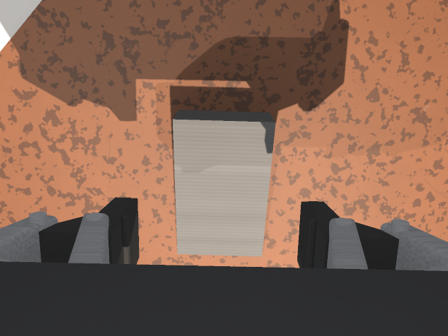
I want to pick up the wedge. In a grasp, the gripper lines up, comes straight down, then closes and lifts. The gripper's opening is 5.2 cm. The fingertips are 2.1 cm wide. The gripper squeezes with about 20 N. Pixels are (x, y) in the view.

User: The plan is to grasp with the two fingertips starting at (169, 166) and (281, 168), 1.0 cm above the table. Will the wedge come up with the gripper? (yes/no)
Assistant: yes
